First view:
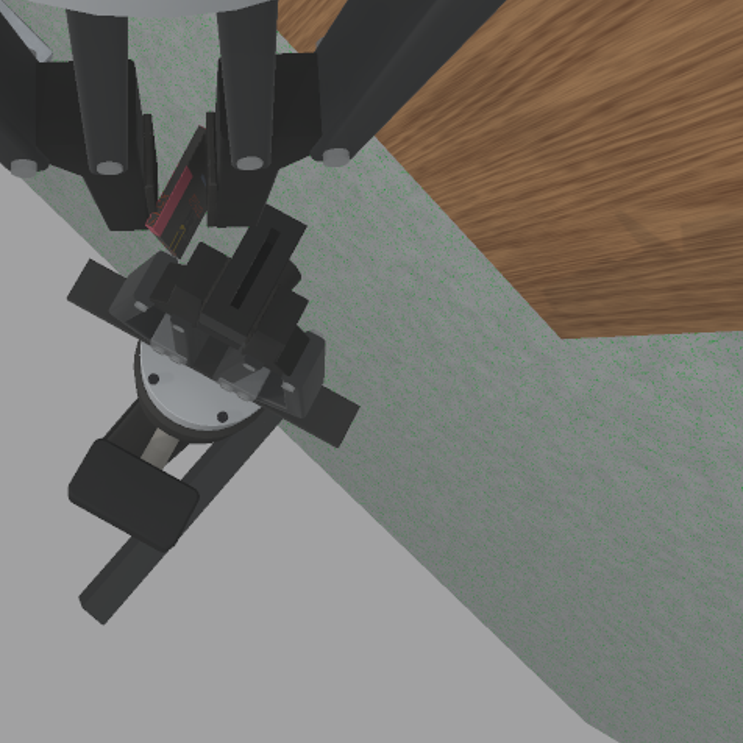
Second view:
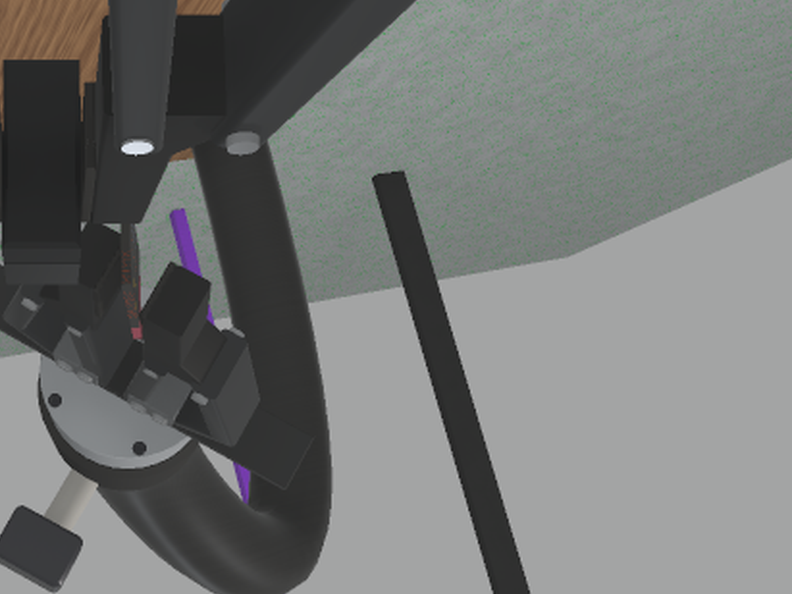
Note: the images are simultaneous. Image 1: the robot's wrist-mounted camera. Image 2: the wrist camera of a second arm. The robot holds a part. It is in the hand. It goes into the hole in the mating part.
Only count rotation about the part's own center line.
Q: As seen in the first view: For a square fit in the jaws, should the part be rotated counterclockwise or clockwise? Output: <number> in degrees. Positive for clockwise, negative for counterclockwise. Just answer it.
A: -31
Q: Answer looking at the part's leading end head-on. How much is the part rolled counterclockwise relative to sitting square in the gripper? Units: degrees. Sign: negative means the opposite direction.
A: 31
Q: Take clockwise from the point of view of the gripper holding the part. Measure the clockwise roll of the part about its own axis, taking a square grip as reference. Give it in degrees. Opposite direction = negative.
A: 31
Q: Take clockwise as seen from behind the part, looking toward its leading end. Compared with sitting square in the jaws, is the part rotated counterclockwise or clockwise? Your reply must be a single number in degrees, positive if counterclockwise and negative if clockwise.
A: -31
